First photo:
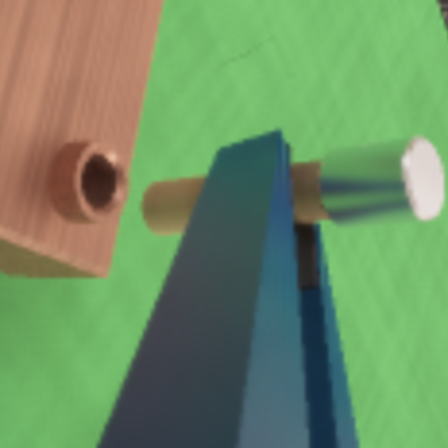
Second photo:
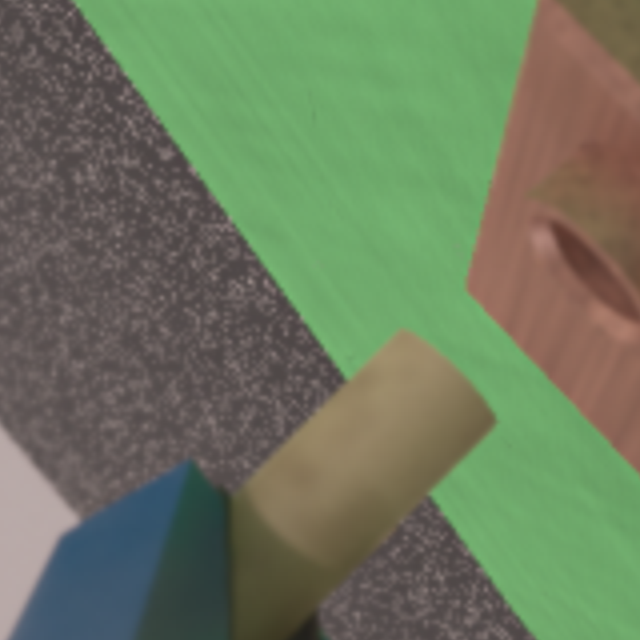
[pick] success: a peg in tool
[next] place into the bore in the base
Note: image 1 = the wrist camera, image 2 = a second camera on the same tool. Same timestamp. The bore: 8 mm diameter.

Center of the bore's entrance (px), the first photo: (103, 181)
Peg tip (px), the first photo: (159, 208)
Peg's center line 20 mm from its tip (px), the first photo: (277, 195)
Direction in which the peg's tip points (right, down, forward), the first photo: [-0.82, 0.17, 0.55]
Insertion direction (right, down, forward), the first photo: [-0.85, 0.10, 0.51]
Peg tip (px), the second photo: (447, 377)
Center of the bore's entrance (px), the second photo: (587, 279)
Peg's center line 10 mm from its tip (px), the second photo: (322, 504)
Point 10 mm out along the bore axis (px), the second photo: (459, 389)
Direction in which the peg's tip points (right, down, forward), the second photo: [0.71, -0.69, 0.15]
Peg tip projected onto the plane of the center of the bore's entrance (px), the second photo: (592, 253)
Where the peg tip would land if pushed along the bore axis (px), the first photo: (99, 209)
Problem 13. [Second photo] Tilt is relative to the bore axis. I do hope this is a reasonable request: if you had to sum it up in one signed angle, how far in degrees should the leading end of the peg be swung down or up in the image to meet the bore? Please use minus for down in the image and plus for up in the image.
-5°
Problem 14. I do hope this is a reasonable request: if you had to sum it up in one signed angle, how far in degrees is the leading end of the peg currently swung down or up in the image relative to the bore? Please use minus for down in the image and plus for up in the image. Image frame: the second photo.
+5°
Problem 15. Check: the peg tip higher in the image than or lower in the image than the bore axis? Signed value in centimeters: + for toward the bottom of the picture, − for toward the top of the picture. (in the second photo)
-0.09
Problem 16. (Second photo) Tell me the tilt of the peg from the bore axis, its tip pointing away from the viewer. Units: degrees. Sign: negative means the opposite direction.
-2
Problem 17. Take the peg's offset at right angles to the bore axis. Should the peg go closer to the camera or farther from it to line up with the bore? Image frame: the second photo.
Farther
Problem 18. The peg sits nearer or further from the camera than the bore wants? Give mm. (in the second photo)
Nearer, 4.1 mm.
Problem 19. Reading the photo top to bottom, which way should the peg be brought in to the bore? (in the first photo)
Toward the top
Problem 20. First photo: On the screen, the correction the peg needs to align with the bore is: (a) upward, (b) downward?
(a) upward
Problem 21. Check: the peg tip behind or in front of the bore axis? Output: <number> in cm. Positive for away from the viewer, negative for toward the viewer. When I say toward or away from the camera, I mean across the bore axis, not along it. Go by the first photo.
-0.10
